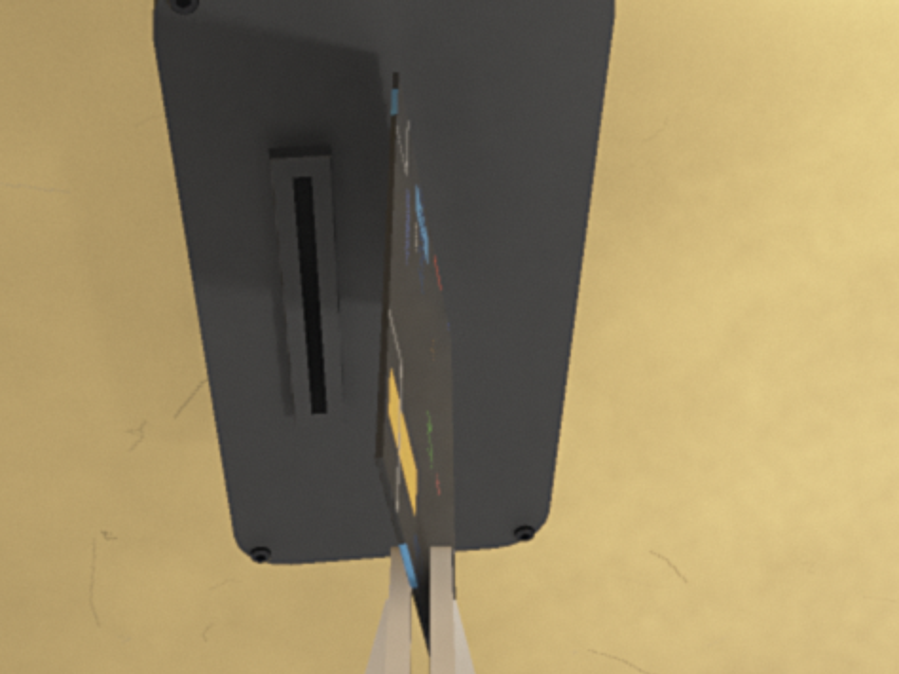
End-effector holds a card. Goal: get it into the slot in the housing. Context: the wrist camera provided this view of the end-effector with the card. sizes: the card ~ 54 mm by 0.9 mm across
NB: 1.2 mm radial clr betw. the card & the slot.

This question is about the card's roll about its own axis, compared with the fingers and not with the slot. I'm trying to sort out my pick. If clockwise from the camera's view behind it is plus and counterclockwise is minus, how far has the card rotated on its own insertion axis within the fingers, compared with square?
-10°
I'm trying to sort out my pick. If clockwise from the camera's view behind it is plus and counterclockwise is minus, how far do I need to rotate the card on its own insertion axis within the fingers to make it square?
10°
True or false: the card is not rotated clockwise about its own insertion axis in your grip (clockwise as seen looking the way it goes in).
True
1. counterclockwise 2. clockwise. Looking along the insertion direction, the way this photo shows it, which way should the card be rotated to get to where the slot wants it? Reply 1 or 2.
2
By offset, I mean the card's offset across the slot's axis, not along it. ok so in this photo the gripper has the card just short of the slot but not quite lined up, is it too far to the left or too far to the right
too far to the right
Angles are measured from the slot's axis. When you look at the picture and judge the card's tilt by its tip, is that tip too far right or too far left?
The tip is too far right.
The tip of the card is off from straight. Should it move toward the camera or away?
toward
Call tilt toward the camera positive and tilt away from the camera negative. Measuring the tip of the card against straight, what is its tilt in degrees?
-4°
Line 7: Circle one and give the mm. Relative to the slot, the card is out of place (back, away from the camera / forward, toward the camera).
Forward, toward the camera, 19 mm
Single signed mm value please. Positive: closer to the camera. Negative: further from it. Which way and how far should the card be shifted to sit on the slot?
-19
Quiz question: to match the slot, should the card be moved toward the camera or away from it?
Away from it
